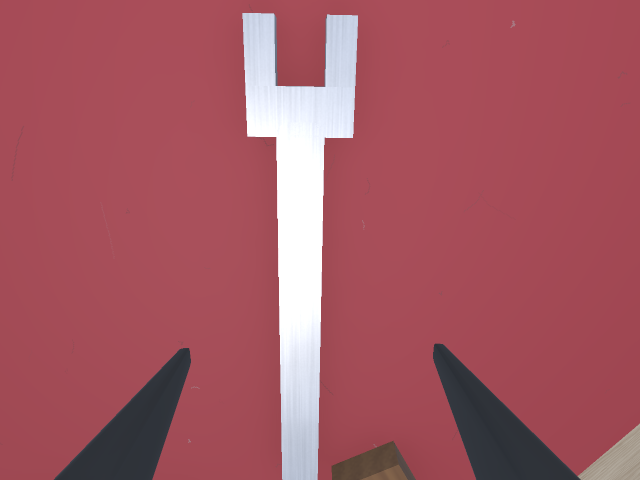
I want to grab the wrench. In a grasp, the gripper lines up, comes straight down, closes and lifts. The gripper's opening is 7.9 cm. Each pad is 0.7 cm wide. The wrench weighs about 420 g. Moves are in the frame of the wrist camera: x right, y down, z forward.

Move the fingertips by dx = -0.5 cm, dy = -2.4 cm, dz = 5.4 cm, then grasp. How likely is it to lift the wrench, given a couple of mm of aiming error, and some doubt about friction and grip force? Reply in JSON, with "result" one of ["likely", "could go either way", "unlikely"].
{"result": "likely"}

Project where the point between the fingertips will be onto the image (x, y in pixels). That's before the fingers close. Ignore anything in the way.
(302, 269)
